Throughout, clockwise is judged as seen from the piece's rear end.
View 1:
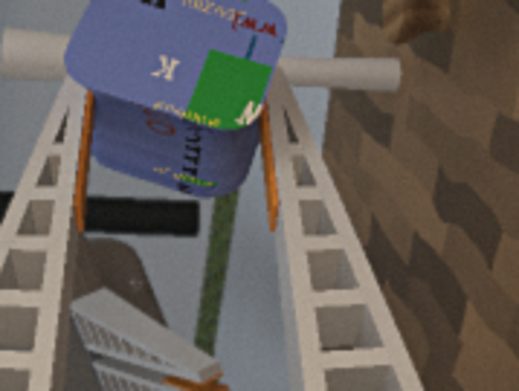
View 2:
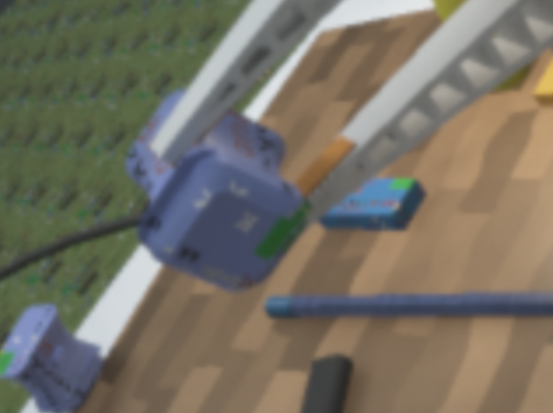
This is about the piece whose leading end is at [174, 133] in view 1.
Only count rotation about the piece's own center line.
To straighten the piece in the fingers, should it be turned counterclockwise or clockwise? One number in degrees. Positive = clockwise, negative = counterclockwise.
-19
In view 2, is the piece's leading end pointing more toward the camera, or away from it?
Toward
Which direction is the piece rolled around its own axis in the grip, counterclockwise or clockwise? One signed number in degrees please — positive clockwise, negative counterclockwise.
19
